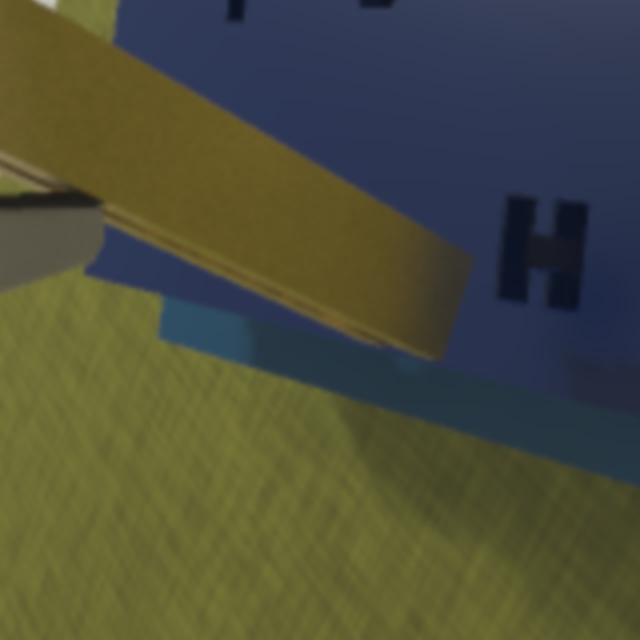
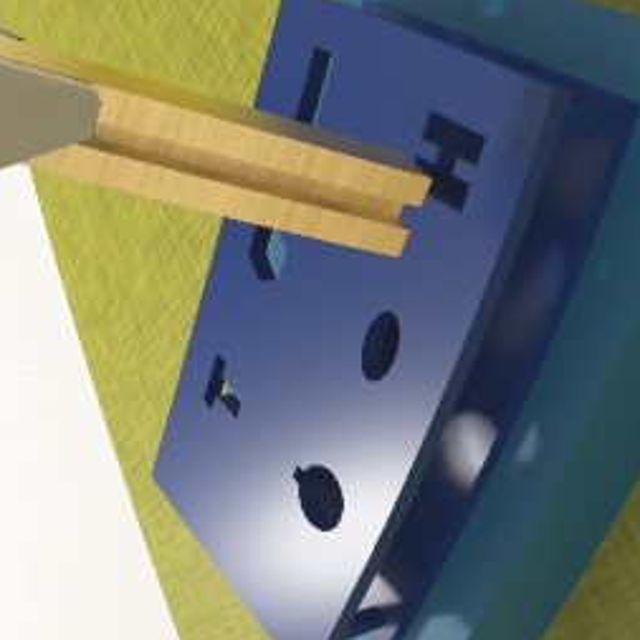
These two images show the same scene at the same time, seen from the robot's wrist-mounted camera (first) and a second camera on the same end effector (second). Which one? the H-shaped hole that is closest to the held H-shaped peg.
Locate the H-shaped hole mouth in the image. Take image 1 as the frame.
(540, 253)

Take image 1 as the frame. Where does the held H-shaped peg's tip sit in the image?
(417, 300)

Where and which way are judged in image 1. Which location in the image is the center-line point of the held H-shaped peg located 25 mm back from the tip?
(255, 216)

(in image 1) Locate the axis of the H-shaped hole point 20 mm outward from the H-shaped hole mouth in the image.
(405, 241)

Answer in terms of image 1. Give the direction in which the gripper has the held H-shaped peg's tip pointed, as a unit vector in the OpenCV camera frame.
[0.64, 0.40, 0.66]

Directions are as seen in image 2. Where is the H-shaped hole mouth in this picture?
(444, 161)

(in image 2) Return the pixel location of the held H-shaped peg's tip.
(397, 202)

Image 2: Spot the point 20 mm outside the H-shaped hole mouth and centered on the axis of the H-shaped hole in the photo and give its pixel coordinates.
(342, 155)

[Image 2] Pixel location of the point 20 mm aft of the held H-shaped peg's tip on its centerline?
(261, 166)

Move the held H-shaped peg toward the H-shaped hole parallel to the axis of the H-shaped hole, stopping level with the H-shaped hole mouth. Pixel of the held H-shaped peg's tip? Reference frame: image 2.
(465, 202)

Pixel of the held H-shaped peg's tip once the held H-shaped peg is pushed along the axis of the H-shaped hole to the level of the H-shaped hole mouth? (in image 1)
(507, 304)

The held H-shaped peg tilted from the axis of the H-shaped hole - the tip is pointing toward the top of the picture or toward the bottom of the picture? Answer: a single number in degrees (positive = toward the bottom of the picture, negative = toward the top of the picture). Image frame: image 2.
+11

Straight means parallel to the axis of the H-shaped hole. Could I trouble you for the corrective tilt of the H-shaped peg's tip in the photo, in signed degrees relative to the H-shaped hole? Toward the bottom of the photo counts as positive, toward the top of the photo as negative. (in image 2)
-11°

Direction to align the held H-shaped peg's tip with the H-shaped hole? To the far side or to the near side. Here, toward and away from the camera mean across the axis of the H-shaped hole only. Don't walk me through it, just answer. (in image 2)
far side

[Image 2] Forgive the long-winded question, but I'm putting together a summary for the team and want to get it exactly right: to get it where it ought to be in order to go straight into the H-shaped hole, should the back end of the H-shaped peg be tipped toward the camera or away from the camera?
Toward

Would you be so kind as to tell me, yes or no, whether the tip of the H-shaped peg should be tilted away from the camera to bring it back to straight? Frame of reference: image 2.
Yes

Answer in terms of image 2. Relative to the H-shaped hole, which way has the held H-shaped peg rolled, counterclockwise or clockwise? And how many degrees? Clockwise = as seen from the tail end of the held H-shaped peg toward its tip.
0°

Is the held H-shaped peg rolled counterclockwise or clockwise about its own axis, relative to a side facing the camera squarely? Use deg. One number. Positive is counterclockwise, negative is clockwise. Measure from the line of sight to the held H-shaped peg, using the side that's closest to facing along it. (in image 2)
-15

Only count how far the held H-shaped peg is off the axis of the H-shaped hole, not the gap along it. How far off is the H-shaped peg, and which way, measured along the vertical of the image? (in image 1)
5.8 mm toward the bottom

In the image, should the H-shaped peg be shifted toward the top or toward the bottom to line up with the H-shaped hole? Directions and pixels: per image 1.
Toward the top
